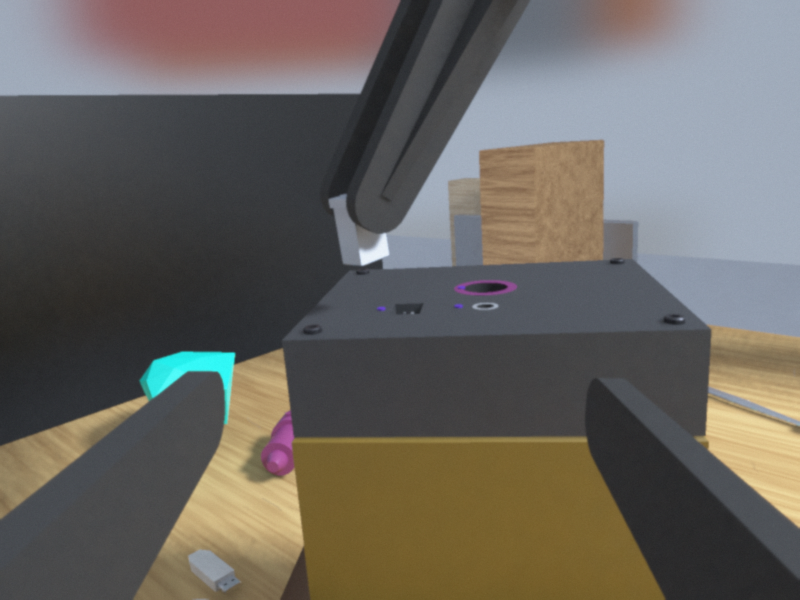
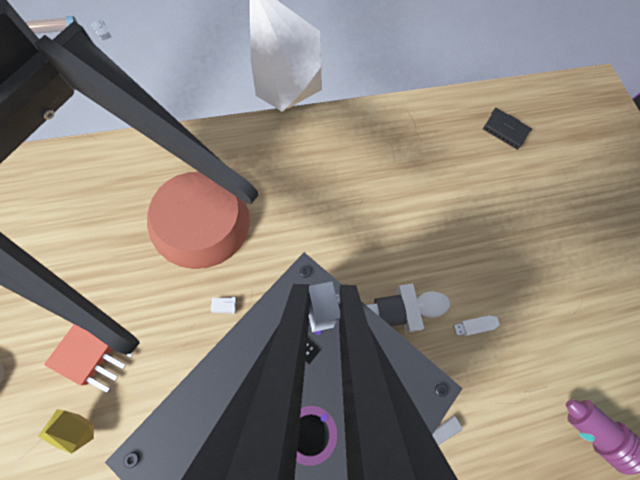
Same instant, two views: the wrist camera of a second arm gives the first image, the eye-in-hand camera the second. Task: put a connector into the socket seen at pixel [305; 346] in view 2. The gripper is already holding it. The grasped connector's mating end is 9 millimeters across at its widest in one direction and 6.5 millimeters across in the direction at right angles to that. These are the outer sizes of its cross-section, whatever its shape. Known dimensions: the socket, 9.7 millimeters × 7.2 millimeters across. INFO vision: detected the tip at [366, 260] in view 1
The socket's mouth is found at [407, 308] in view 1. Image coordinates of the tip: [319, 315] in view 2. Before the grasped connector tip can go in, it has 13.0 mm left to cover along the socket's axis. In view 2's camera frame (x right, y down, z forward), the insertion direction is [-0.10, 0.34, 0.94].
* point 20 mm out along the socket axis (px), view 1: [401, 227]
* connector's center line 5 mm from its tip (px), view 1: [363, 239]
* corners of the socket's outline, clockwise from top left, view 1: [395, 304], [423, 303], [419, 313], [389, 314]
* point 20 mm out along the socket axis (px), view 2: [309, 340]
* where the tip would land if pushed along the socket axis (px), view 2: [316, 321]
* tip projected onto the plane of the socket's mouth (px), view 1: [370, 312]

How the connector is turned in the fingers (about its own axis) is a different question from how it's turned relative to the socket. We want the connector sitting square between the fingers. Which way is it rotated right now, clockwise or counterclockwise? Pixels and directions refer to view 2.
Right now it's rotated counterclockwise, by 15°.

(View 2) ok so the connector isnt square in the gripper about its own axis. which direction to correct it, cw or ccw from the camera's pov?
cw

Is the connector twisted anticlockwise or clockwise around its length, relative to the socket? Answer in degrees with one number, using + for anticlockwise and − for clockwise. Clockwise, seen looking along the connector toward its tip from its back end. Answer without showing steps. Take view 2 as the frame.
-36

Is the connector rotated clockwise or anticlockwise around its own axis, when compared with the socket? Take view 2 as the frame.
clockwise

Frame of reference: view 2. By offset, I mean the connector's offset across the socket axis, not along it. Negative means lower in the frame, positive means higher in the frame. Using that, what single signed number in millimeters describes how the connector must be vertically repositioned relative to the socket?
-8.3 mm

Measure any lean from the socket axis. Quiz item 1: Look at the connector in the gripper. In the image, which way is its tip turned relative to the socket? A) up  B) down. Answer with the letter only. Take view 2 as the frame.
B

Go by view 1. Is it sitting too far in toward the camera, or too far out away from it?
Too far in toward the camera

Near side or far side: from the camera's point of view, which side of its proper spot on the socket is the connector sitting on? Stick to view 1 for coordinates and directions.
Near side

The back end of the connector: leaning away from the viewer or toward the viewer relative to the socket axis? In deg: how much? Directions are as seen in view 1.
toward, 3 degrees
